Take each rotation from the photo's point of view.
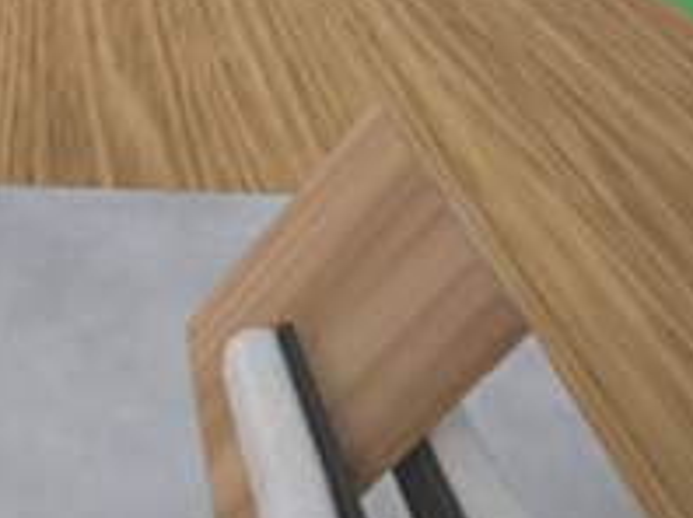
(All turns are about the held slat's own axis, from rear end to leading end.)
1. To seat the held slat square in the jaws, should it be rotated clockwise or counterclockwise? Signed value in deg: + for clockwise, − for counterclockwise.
-32

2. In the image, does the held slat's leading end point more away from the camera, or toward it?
Away
